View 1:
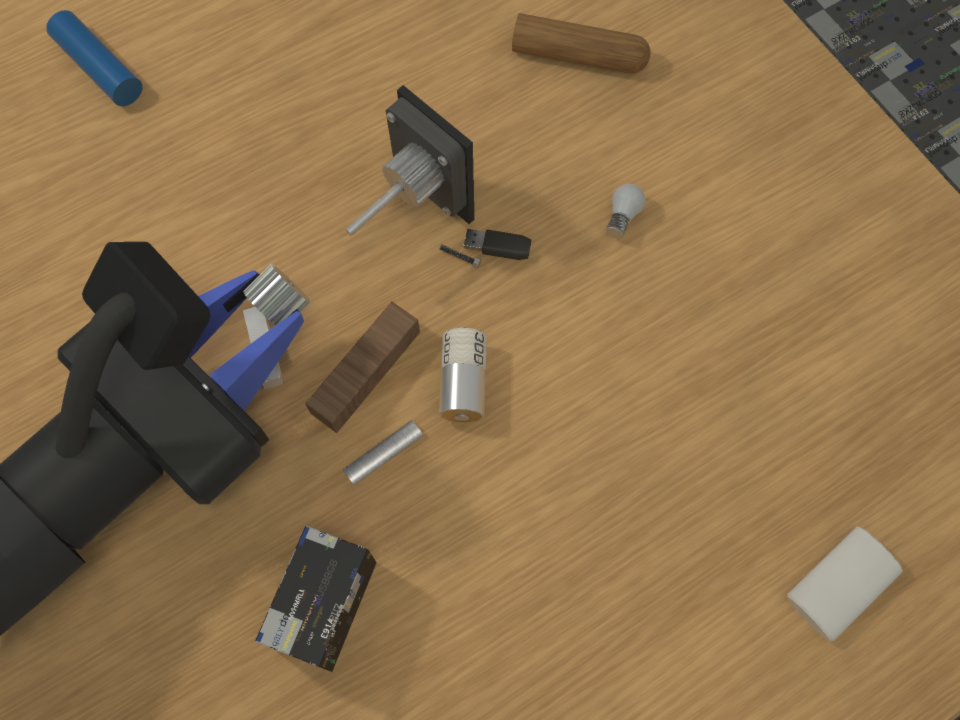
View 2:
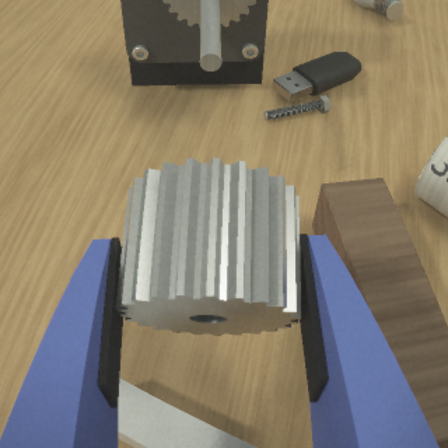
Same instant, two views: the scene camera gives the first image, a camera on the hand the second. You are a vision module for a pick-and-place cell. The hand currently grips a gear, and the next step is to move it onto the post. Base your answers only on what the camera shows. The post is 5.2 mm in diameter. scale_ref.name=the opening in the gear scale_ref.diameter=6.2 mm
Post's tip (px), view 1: (348, 232)
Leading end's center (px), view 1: (290, 283)
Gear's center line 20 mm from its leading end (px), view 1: (265, 308)
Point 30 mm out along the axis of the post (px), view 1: (309, 267)
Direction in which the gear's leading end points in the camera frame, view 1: [0.71, -0.70, -0.02]
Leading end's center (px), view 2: (213, 200)
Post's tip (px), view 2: (210, 62)
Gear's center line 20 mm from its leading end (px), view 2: (208, 312)
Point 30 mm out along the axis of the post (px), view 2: (212, 149)
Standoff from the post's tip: 43.6 mm
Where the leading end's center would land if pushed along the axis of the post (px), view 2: (210, 60)
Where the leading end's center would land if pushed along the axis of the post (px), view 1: (348, 232)
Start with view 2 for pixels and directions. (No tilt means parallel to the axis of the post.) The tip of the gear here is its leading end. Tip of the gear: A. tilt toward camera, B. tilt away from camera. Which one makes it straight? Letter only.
B
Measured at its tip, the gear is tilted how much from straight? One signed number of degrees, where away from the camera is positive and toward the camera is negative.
-15°
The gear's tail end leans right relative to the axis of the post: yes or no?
No
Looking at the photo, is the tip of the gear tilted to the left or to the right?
To the right.
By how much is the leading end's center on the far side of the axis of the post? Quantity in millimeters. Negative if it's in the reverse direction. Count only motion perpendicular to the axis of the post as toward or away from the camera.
-0.8
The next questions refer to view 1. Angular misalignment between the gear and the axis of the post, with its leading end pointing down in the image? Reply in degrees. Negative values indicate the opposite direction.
-3
